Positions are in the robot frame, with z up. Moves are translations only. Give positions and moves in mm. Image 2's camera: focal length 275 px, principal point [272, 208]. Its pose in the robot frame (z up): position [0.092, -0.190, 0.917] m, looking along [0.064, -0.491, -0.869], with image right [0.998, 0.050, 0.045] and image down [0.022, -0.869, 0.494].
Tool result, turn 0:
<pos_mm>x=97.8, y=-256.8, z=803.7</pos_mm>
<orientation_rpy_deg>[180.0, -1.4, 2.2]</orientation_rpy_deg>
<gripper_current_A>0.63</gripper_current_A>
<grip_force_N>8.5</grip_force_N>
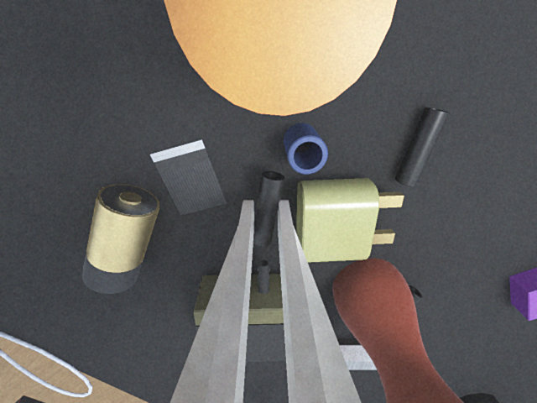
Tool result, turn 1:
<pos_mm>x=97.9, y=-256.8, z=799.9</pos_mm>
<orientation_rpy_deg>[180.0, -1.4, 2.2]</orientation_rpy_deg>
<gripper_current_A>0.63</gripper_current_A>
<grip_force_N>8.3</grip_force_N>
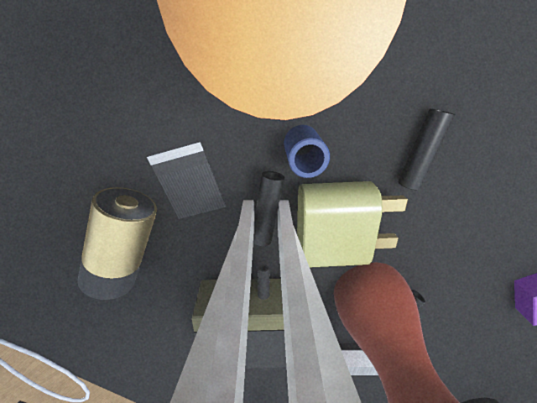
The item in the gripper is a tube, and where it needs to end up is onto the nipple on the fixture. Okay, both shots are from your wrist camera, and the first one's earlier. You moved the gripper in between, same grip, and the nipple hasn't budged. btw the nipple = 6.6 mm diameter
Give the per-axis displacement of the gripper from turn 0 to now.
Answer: x=0.1, y=0.0, z=-3.8
